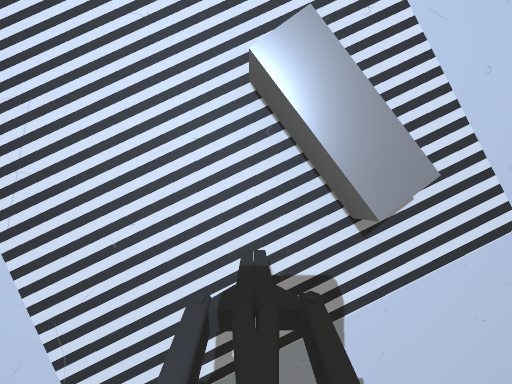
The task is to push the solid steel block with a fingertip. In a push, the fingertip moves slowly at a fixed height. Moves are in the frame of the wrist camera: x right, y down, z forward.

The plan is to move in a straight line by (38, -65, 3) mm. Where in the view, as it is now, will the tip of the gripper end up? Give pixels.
(334, 120)

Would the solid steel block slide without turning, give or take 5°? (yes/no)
yes

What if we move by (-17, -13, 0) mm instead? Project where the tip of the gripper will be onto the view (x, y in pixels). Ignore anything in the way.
(216, 230)

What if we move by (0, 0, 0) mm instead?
(253, 259)

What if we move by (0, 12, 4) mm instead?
(253, 283)

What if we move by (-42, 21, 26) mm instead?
(177, 287)

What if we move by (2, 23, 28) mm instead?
(258, 290)
